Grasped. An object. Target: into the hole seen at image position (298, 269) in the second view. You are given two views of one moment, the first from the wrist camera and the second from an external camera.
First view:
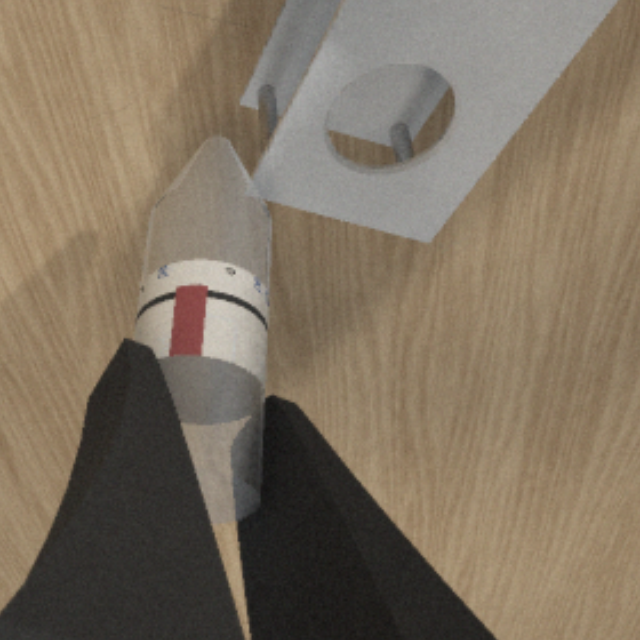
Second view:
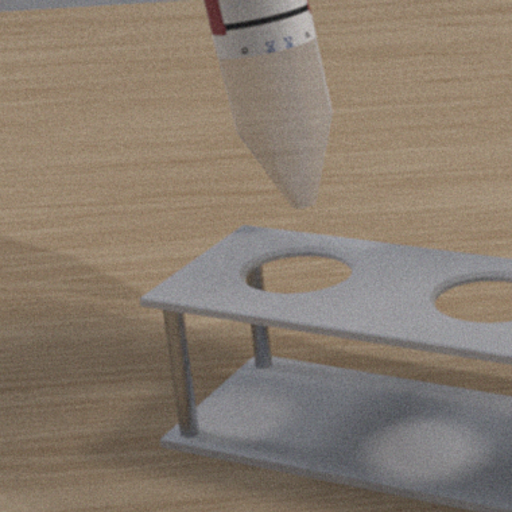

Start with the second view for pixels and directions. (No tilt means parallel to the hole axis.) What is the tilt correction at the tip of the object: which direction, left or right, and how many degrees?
Left, 8.2°
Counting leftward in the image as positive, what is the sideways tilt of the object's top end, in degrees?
8.2°
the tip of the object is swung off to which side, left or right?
right
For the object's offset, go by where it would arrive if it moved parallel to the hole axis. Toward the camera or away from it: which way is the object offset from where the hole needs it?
Away
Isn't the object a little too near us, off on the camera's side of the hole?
No
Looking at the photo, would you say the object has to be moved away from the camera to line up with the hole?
No
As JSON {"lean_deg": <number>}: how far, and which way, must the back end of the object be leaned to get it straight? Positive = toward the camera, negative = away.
{"lean_deg": 5.4}
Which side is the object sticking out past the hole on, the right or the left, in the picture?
right
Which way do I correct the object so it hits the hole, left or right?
left
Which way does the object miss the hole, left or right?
right
